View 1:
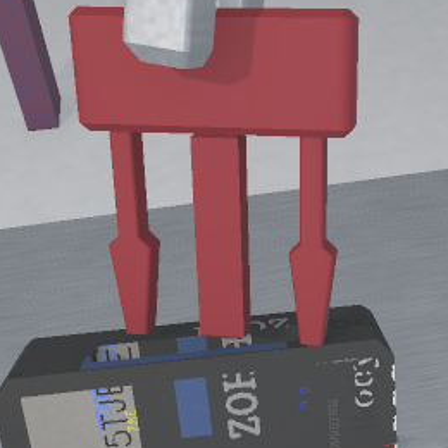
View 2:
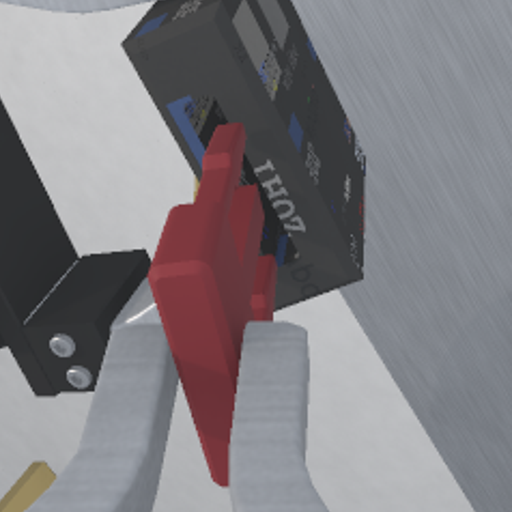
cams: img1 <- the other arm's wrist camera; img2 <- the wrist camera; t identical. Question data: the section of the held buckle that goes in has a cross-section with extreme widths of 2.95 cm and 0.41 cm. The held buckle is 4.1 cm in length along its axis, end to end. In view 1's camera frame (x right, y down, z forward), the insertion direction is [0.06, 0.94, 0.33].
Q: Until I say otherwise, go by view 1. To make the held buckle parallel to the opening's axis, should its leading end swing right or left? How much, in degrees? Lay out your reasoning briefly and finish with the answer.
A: Leading end at (226, 333)
30 mm back along its center line: (217, 104)
If it were straight, that would be at (200, 105)
The difference has a component of 16.7 px right
At about 8.38 px/mm, that's 16.7 / 8.38 = 2.0 mm
Its tail end leans asin(2.0 / 30) = 4° that way, so its leading end points left
So: 4° right
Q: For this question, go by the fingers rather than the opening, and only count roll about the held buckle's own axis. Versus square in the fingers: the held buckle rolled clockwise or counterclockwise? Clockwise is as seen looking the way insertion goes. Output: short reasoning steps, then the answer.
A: Across its leading end, its midline runs from (131, 327) to (324, 339)
Square in the fingers, that would run from (136, 322) to (321, 344)
So it's rolled about 7° counterclockwise
So: counterclockwise
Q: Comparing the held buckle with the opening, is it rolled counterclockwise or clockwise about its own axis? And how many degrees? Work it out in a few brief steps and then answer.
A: Across its leading end, its midline runs from (131, 327) to (324, 339)
Matched to the opening, that would run from (124, 337) to (324, 329)
So it's rolled about 15° clockwise
So: 15° clockwise
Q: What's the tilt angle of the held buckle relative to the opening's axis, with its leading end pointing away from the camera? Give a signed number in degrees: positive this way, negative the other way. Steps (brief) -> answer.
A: Leading end at (226, 333)
30 mm back along its center line: (217, 104)
If it were straight, that would be at (200, 105)
The difference has a component of 0.4 px closer to the camera
At about 0.85 px/mm, that's 0.4 / 0.85 = 0.5 mm
Its tail end leans asin(0.5 / 30) = 1° that way, so its leading end points farther from the camera
So: 1
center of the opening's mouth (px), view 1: (209, 342)
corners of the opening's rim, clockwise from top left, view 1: (96, 346), (320, 322), (324, 337), (89, 362)
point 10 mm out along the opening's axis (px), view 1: (200, 271)
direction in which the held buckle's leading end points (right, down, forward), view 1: [-0.01, 0.94, 0.33]
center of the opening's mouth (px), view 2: (243, 184)
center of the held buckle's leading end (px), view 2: (247, 200)
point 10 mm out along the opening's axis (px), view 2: (234, 215)
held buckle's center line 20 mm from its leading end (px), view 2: (232, 278)
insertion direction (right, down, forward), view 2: [0.02, -0.41, 0.91]
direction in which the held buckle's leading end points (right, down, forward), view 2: [0.00, -0.47, 0.88]
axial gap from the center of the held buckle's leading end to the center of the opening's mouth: 1.1 mm
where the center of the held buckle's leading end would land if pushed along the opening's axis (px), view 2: (248, 197)
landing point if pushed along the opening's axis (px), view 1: (226, 340)
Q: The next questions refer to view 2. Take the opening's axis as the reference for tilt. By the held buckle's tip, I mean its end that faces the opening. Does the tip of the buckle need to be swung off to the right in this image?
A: Yes.
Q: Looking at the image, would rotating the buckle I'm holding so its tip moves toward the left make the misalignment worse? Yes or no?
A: Yes
